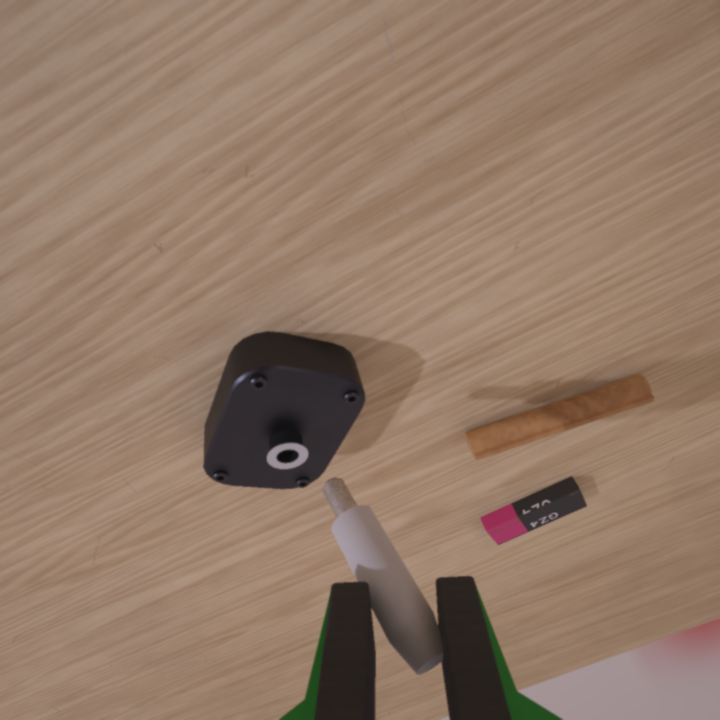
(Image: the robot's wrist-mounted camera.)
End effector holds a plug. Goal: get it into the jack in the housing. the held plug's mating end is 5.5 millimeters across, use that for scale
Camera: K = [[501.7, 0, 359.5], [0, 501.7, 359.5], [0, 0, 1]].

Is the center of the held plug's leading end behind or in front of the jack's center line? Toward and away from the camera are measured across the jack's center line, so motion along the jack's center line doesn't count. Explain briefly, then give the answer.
Tip at (331, 483), jack at (287, 456)
Gap along the axis ≈ 12.9 mm
Pushed straight in, it lands at (323, 441)
Its miss has a component of 8.7 px toward the viewer
Scale that way ≈ 2.37 px/mm
Offset = 8.7 / 2.37 = 3.7 mm
So: In front
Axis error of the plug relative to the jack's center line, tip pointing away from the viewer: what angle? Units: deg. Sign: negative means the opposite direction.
1
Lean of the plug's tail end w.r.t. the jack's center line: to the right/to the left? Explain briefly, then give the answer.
Tip at (331, 483)
30 mm back along its center line: (394, 596)
If it were straight, that would be at (356, 612)
The difference has a component of 40.3 px to the right
At about 5.05 px/mm, that's 40.3 / 5.05 = 8.0 mm
Its tail end leans asin(8.0 / 30) = 15° that way, so its tip points to the left
So: Right
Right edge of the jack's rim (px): (299, 454)
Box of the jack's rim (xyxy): [276, 449, 299, 463]
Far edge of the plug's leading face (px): (331, 487)
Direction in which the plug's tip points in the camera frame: [-0.46, -0.59, 0.67]
